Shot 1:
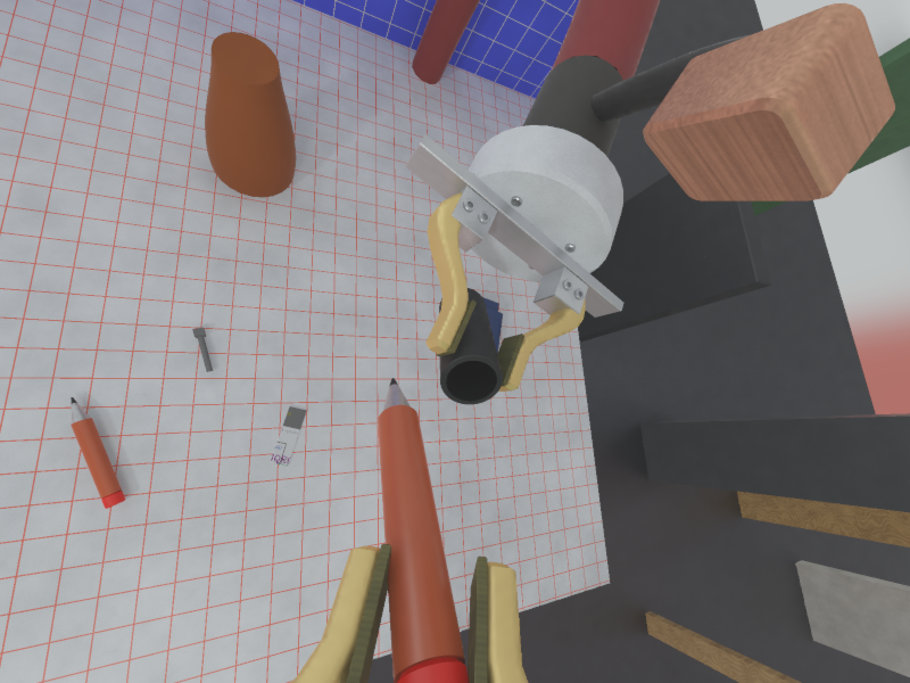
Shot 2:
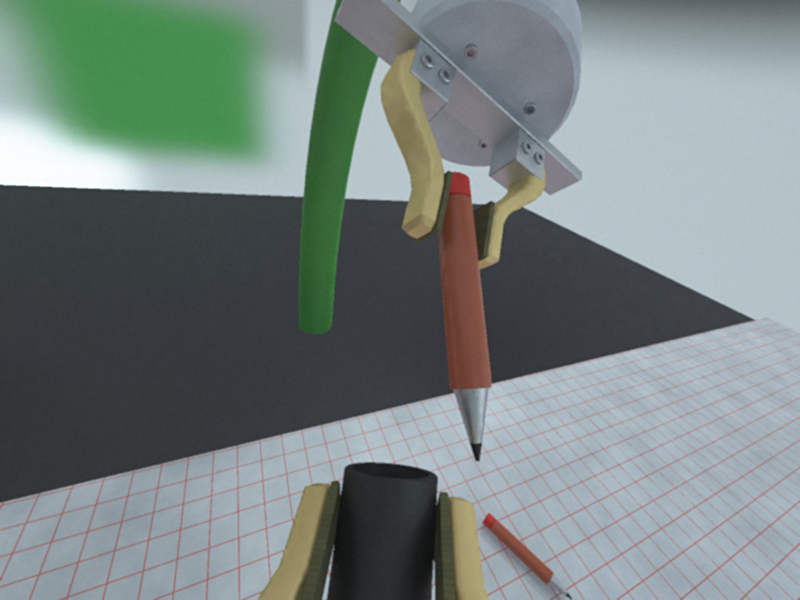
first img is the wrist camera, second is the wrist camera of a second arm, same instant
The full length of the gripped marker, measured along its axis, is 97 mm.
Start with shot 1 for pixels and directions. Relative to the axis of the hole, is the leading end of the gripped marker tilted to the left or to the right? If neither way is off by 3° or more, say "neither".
left

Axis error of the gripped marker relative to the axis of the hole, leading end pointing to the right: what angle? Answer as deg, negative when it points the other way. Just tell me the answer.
-10

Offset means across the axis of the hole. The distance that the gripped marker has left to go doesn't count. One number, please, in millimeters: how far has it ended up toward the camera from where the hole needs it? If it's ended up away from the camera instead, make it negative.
+3.0 mm

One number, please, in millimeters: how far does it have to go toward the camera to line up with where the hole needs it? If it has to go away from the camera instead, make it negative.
-3.0 mm
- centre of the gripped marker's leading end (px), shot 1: [393, 379]
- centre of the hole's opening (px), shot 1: [471, 381]
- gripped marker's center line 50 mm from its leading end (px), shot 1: [407, 495]
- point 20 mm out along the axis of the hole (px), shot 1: [476, 417]
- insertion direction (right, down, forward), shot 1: [-0.05, -0.53, 0.85]
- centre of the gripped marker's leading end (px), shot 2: [477, 460]
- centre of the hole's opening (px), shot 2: [391, 470]
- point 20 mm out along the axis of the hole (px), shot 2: [398, 392]
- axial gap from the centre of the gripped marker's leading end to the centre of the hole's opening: 2.6 mm
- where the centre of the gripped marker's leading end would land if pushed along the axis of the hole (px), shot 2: [477, 470]
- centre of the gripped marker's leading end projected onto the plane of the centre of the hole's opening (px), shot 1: [393, 375]
